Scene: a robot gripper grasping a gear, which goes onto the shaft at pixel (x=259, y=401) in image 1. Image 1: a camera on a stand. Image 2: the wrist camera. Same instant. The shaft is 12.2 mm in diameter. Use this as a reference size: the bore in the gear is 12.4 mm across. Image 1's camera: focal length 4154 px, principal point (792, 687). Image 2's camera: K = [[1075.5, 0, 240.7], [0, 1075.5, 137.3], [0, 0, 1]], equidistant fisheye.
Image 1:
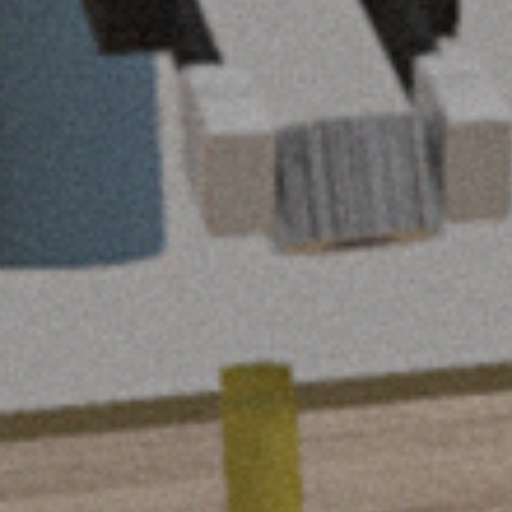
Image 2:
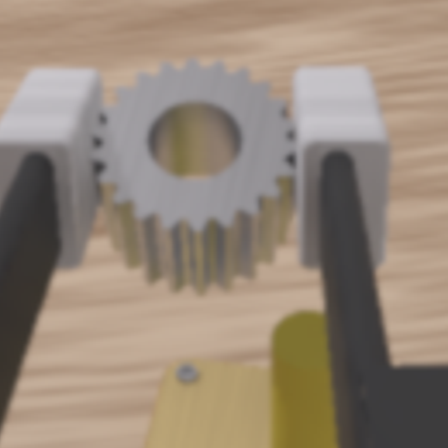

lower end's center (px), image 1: (359, 243)
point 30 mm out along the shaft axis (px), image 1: (249, 213)
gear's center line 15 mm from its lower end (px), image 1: (348, 148)
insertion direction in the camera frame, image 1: [0.02, 0.97, 0.26]
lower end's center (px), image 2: (198, 211)
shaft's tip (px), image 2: (309, 338)
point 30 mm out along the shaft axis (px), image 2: (315, 201)
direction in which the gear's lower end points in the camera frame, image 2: [-0.01, 0.57, 0.82]
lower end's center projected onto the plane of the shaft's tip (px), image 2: (205, 321)
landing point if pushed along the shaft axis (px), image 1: (366, 398)
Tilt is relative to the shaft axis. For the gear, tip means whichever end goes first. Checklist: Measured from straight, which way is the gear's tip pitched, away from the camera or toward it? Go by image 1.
The tip is pitched 15° toward the camera.
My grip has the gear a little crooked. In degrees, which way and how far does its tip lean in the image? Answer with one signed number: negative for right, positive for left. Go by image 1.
-4°
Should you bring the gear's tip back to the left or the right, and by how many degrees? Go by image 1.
The left, 4°
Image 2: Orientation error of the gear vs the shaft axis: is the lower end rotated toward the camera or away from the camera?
away
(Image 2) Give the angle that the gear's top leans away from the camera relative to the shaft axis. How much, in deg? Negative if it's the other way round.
-15
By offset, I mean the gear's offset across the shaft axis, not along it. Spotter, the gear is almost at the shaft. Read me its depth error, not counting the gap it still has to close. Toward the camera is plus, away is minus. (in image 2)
-3.8 mm
